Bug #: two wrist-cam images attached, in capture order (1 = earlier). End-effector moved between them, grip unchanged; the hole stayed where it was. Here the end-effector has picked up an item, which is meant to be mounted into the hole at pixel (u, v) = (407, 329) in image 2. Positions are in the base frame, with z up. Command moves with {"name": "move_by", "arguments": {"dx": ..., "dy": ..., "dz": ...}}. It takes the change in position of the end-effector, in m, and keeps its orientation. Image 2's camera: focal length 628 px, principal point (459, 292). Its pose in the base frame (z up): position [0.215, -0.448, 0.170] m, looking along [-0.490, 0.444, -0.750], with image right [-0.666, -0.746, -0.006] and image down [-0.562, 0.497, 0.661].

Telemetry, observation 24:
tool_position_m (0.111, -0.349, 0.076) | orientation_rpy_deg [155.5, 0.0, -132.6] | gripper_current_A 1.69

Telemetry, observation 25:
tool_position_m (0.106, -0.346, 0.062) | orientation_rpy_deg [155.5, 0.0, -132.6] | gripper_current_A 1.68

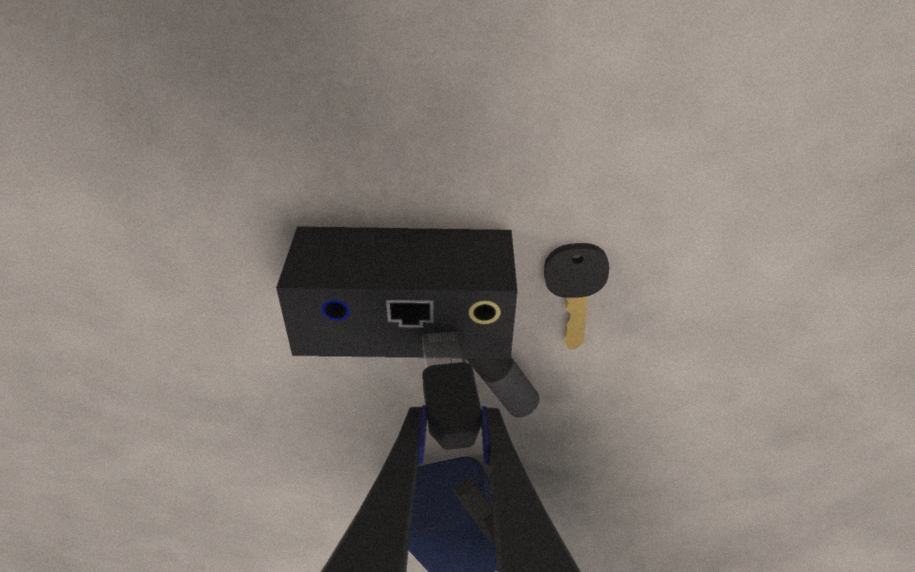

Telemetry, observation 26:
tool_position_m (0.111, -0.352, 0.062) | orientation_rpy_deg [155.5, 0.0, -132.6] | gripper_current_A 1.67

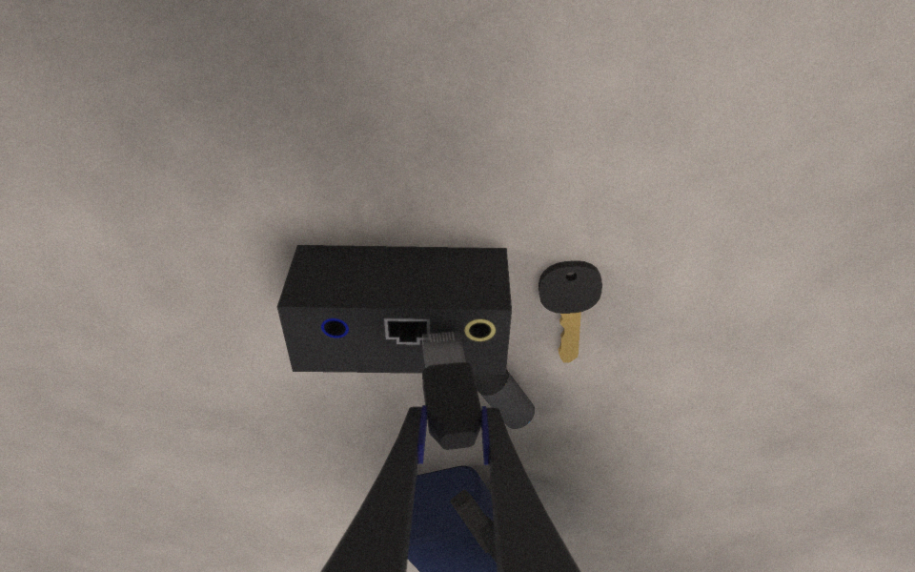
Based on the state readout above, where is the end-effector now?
(0.111, -0.352, 0.062)

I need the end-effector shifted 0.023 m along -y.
{"name": "move_by", "arguments": {"dx": 0.000, "dy": -0.023, "dz": 0.000}}
